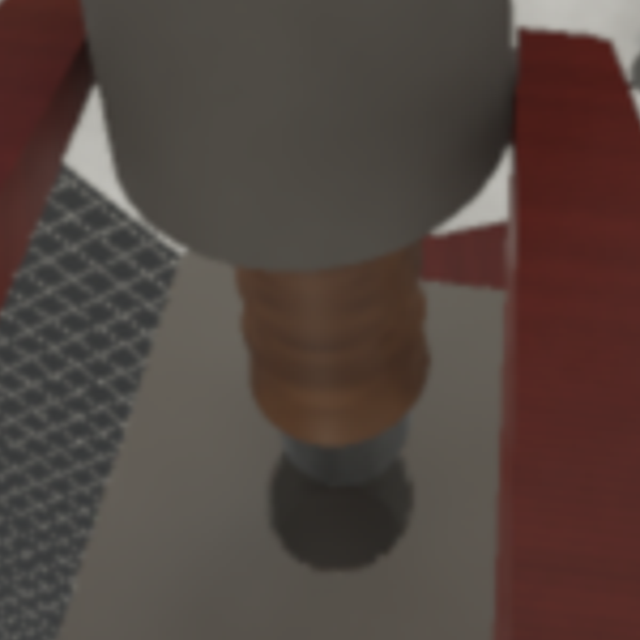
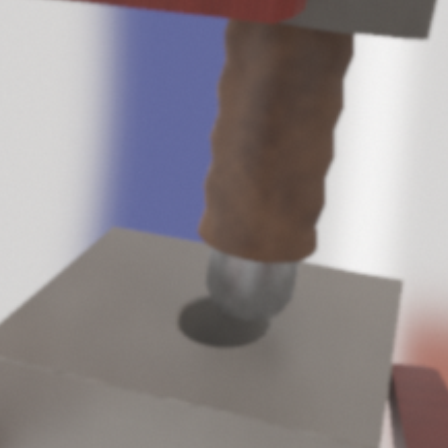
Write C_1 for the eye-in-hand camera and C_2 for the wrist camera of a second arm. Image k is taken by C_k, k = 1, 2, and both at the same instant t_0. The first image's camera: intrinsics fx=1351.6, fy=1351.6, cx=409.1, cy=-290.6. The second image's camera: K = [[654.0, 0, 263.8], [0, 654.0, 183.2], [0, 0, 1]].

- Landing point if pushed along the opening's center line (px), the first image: (347, 459)
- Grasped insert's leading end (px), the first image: (347, 436)
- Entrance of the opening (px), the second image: (223, 318)
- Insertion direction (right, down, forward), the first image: [-0.02, 0.87, 0.49]
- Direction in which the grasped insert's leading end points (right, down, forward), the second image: [-0.15, 0.94, 0.30]
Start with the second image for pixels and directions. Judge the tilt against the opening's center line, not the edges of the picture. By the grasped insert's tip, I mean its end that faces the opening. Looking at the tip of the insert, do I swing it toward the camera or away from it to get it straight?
Away
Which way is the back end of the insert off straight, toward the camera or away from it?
Away from the camera, by 4°.
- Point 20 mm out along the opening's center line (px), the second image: (232, 148)
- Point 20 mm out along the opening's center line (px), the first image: (339, 315)
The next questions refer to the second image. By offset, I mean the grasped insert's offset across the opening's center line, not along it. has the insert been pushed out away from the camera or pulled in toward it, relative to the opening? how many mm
pulled in toward the camera, 0.8 mm
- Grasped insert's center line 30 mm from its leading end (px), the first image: (314, 116)
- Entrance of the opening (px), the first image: (340, 494)
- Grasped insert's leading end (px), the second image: (247, 301)
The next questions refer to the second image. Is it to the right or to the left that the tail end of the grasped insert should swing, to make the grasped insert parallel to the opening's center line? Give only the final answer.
Left
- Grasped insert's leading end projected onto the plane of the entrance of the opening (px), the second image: (245, 324)
